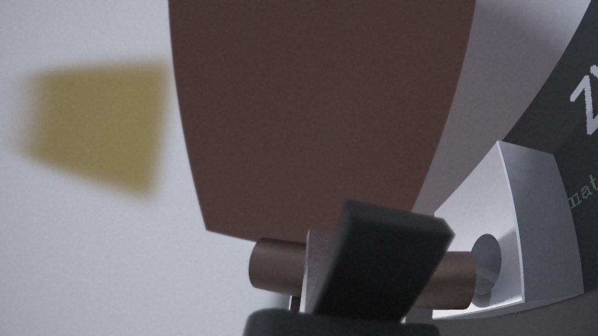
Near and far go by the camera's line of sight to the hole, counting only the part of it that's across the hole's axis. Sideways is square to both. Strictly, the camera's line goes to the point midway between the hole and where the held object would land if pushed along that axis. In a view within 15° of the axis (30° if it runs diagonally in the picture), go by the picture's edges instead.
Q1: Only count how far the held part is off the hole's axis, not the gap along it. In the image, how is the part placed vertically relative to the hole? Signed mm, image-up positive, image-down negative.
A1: -7 mm
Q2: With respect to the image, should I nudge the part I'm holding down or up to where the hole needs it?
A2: up
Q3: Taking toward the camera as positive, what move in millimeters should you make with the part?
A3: 3 mm
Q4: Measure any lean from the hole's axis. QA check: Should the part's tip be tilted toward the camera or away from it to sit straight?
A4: The tip should be tilted 15° away from the camera.
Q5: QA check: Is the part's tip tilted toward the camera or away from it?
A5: The tip is tilted 15° toward the camera.
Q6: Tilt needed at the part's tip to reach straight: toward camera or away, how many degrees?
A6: Away, 15°
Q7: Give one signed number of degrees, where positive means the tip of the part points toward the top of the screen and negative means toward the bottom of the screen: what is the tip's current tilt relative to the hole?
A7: 3
